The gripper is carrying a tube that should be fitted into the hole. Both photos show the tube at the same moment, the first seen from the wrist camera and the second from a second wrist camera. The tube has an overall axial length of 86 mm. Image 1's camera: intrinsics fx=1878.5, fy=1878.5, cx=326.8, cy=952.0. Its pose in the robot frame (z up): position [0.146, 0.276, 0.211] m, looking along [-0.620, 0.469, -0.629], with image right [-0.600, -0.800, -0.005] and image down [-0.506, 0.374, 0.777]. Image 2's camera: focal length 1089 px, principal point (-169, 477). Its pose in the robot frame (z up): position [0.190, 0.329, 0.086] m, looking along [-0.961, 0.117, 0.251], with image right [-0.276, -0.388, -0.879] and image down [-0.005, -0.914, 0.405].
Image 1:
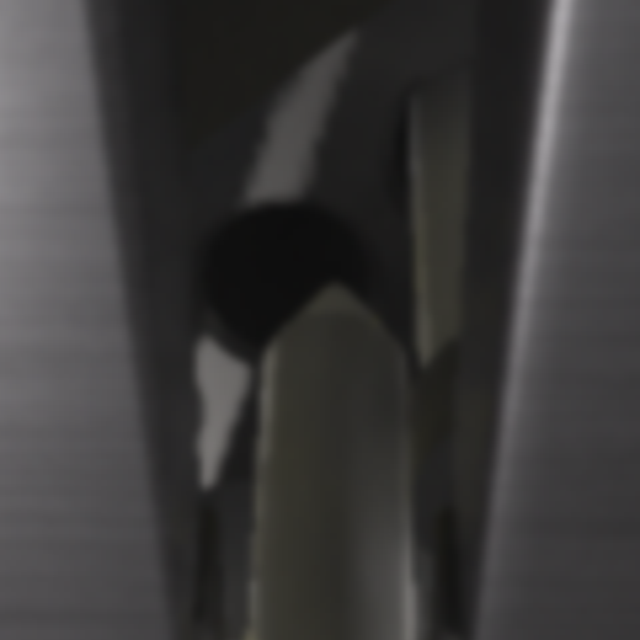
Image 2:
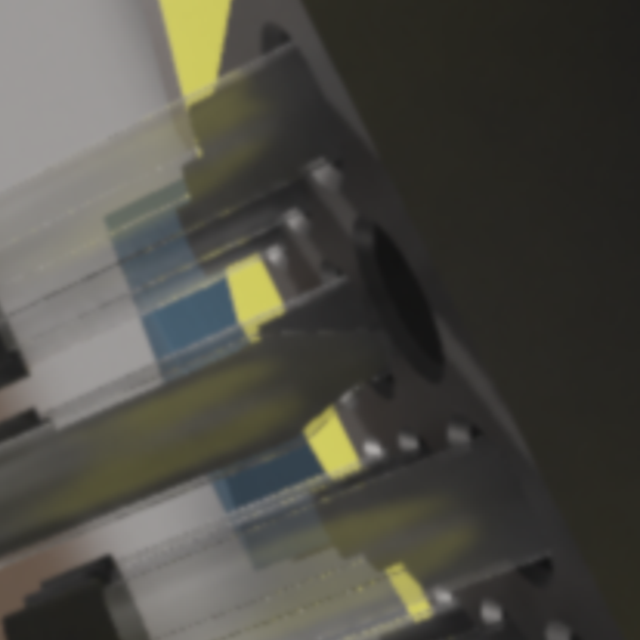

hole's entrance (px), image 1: (287, 288)
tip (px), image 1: (336, 301)
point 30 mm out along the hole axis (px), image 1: (280, 494)
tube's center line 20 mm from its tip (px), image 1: (334, 437)
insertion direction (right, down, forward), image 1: [0.00, -0.78, 0.63]
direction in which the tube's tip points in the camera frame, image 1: [0.01, -0.78, 0.62]
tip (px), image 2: (389, 343)
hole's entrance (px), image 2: (397, 300)
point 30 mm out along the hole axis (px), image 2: (106, 428)
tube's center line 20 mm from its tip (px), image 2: (195, 424)
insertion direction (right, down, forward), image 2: [0.88, -0.40, -0.25]
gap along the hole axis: 1.7 mm
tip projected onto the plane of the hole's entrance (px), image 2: (406, 335)
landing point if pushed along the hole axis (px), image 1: (336, 290)
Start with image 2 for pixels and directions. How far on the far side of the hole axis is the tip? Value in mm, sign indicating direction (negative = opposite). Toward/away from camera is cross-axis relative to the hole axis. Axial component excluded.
2.7
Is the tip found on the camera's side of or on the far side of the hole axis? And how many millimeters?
2.7 mm to the far side
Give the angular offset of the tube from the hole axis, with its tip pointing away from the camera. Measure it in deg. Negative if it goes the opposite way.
0
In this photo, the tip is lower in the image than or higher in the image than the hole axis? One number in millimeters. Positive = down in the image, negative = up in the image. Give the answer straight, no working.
3.6
